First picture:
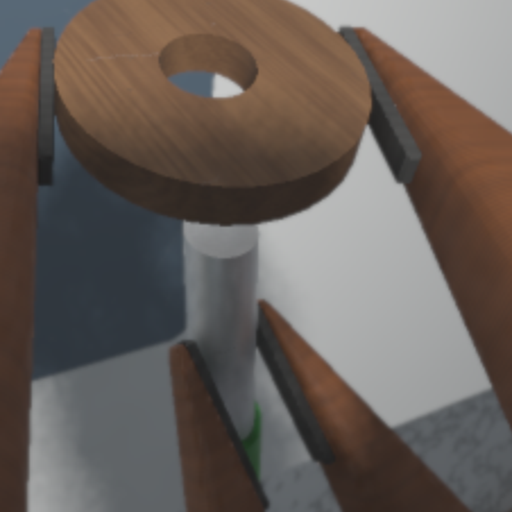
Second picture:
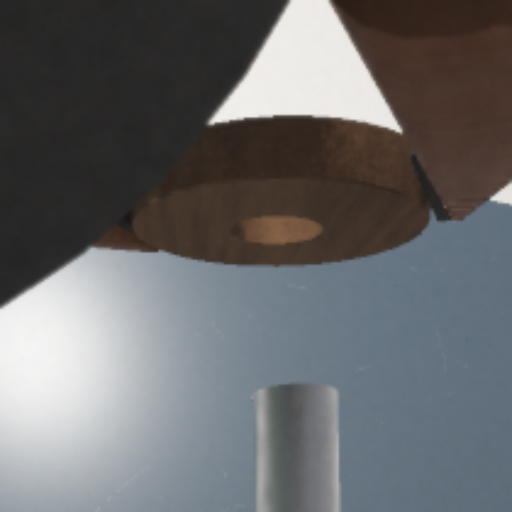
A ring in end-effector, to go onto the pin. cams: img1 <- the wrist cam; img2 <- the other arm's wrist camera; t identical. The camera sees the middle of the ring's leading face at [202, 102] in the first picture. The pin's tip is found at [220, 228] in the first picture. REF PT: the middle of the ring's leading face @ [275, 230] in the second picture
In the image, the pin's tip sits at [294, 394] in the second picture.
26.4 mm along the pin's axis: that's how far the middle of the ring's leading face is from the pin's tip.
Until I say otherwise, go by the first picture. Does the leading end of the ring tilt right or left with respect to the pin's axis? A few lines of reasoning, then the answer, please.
Leading end at [202, 102]
10 mm back along its center line: [209, 52]
If it were straight, that would be at [201, 47]
The difference has a component of 8.4 px right
At about 6.92 px/mm, that's 8.4 / 6.92 = 1.2 mm
Its tail end leans asin(1.2 / 10) = 7° that way, so its leading end points left
Answer: Left
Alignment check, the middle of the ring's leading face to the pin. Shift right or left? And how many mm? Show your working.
Leading end at [202, 102], pin at [220, 228]
Gap along the axis ≈ 26.4 mm
Pushed straight on, it lands at [205, 229]
Its miss has a component of 15.5 px left
Scale that way ≈ 6.0 px/mm
Offset = 15.5 / 6.0 = 2.6 mm
Answer: 2.6 mm right
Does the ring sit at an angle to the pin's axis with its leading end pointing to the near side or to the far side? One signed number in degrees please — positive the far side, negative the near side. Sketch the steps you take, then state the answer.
If it were straight, the ring would be seen about 54° from end-on
It's seen about 47° from end-on
Its tail end leans 54 - 47 = 7° to the near side, so its leading end points to the far side
Answer: +7
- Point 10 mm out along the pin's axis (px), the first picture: [220, 183]
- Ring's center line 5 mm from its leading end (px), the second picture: [277, 198]
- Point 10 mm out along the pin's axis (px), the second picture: [293, 329]
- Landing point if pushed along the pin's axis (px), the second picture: [278, 396]
